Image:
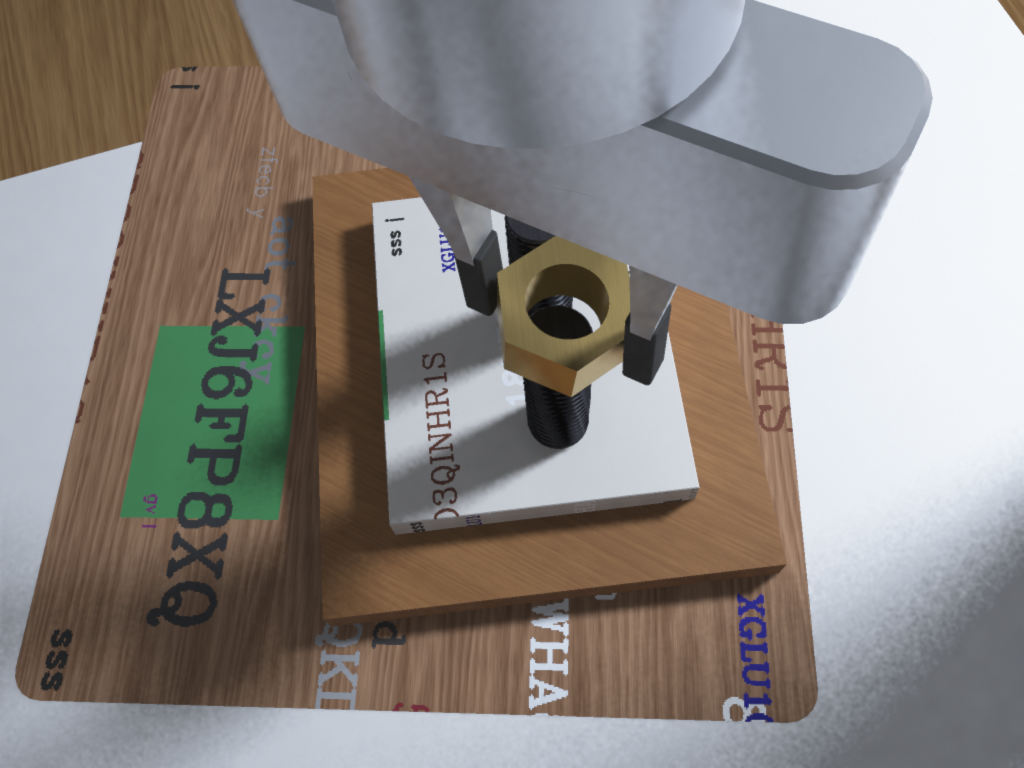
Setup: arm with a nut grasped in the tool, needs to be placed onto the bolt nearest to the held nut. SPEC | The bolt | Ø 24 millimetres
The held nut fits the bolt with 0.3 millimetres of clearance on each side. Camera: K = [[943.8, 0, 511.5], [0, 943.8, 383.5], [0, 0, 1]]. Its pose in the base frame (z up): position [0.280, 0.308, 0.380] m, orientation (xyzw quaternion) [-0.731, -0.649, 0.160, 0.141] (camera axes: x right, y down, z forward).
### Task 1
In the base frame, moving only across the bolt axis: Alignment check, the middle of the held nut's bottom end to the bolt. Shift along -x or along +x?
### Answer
-x
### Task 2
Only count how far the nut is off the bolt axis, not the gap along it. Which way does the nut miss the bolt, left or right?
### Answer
right
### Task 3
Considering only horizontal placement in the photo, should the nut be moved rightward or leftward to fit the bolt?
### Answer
It should be moved leftward.
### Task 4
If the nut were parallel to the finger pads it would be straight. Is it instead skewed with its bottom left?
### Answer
yes
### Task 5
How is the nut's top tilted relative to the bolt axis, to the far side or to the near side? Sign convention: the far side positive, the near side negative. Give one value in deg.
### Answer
-3
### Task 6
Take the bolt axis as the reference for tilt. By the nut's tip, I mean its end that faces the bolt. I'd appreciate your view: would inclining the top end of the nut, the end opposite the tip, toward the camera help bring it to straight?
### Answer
No
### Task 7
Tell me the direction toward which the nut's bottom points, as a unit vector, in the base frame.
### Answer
[-0.05, -0.07, -1.00]
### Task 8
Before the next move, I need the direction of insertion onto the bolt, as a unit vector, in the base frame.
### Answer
[0.00, 0.00, -1.00]
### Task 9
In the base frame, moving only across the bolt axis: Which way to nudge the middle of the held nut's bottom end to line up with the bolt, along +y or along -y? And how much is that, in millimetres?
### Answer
-y, 2 mm
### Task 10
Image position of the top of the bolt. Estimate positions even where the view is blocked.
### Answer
(556, 336)
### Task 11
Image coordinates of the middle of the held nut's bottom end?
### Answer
(561, 330)
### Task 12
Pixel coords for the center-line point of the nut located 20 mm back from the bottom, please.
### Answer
(566, 301)
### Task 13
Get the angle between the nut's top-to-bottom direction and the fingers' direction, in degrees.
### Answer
7 deg
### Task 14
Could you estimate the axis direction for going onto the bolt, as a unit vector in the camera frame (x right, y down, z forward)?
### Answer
[0.05, 0.41, 0.91]
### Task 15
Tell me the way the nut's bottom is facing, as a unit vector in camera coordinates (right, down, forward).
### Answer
[-0.03, 0.37, 0.93]
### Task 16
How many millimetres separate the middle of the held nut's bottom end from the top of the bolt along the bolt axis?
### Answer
5 mm
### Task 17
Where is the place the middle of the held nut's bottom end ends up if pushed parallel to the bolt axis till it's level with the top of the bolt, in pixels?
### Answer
(561, 337)
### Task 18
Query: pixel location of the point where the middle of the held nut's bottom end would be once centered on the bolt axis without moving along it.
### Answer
(556, 329)
